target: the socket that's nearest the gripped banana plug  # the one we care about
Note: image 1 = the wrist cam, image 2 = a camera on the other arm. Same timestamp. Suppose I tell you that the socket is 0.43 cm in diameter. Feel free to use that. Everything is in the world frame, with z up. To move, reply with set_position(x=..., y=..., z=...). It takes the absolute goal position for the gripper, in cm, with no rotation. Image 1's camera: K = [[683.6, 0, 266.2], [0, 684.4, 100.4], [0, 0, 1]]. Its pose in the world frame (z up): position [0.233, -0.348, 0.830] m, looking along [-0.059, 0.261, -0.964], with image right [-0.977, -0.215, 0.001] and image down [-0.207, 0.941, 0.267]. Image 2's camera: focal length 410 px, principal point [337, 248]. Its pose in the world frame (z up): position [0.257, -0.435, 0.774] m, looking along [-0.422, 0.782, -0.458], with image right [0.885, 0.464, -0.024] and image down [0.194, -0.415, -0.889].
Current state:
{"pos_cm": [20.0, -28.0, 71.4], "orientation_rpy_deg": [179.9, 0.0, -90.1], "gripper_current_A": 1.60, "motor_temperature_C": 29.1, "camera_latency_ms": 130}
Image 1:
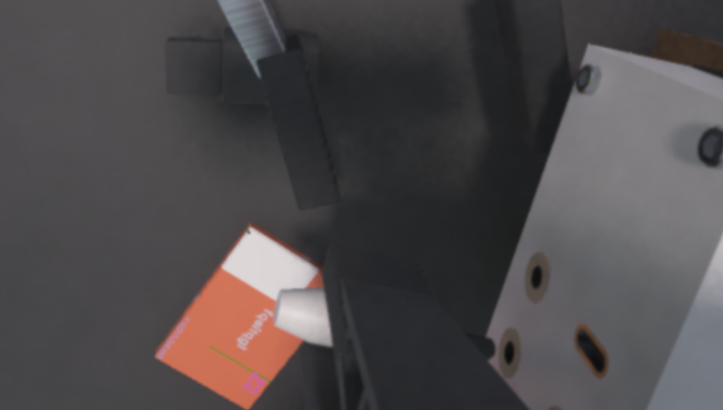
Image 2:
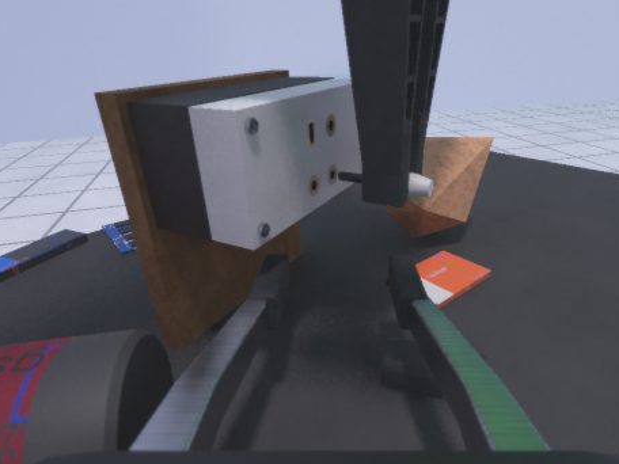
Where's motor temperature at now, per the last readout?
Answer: 29.1 C
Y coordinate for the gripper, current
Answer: -28.0 cm
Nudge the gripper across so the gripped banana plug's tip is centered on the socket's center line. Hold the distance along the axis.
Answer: set_position(x=20.0, y=-28.0, z=71.4)
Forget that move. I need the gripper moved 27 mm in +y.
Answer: set_position(x=20.0, y=-25.3, z=71.4)
